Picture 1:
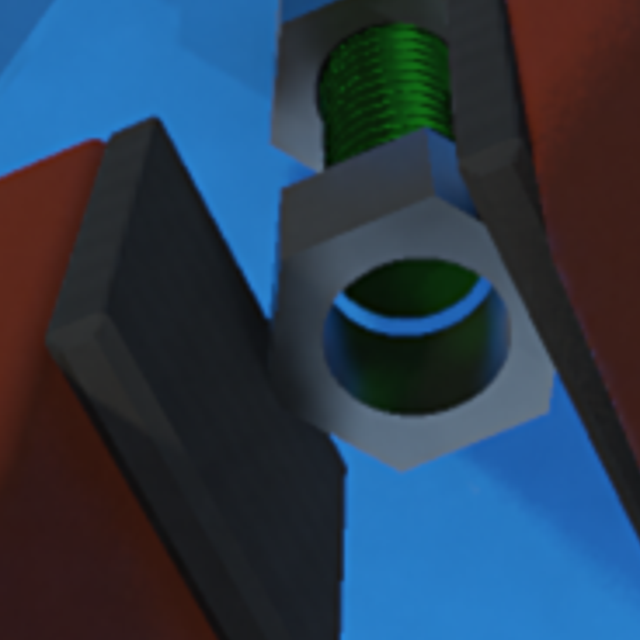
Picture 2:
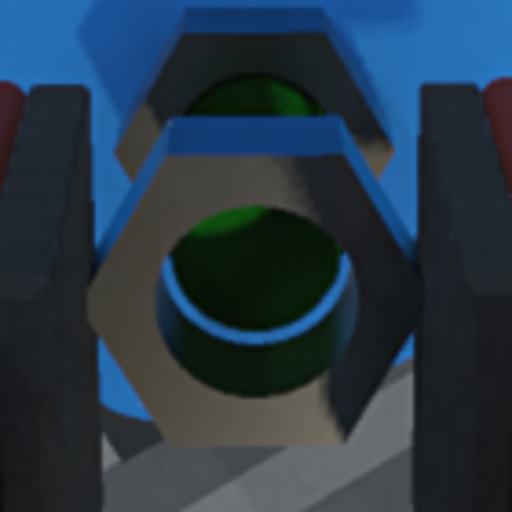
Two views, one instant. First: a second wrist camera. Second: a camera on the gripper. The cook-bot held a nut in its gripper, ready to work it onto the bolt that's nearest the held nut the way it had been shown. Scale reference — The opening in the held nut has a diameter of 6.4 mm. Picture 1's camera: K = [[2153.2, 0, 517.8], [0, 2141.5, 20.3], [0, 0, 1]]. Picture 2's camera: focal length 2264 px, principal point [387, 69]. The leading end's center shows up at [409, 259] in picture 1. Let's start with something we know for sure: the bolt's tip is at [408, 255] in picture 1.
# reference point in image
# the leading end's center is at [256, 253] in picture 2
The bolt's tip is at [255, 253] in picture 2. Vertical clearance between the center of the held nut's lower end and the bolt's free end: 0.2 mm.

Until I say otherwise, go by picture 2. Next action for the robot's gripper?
It's lined up and straight, so slide it straight on.
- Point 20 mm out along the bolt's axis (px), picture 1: [447, 632]
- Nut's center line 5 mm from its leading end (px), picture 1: [417, 336]
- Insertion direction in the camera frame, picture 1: [-0.10, -0.42, 0.90]
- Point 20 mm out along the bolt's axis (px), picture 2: [256, 499]
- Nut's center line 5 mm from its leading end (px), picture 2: [256, 301]
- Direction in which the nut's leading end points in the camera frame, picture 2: [-0.06, -0.23, 0.97]
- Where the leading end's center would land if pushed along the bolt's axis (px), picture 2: [256, 251]
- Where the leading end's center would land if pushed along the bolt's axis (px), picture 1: [409, 257]
